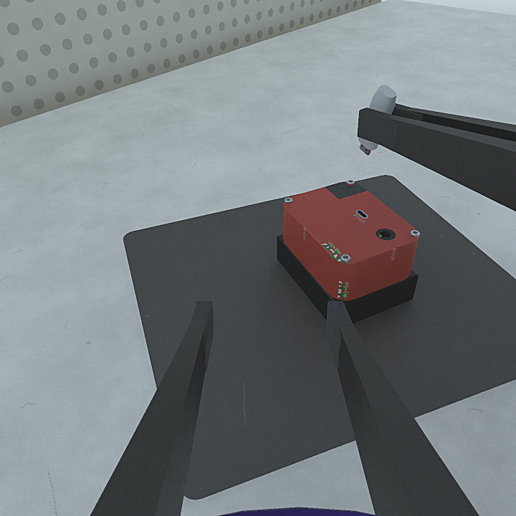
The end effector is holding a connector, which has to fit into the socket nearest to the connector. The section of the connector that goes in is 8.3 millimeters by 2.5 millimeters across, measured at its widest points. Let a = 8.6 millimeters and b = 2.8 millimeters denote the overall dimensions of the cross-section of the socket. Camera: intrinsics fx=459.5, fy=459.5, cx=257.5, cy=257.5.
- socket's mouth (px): (361, 214)
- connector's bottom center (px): (364, 151)
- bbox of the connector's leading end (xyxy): [359, 146, 369, 155]
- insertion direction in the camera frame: [0.03, 0.77, 0.64]
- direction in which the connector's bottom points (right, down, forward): [-0.07, 0.50, 0.86]
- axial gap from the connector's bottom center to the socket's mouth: 42.7 mm
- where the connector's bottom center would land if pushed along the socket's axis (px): (356, 209)
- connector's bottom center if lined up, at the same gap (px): (370, 155)
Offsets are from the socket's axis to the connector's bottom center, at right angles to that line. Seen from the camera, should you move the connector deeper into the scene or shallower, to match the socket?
Shallower
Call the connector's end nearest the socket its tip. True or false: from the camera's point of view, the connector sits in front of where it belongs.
False
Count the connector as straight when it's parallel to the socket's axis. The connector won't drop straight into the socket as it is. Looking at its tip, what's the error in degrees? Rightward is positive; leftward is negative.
-10°
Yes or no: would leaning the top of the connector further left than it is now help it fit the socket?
yes
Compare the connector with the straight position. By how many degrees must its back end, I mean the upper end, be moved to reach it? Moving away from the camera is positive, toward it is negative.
+18°
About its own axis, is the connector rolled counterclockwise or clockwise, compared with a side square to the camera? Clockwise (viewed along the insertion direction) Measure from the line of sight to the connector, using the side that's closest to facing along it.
clockwise
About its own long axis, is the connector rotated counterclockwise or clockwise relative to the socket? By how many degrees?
Unclear from this view: probably between 2° counterclockwise and 36° counterclockwise. I'd look again from closer, or from another side.
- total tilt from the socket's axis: 21°
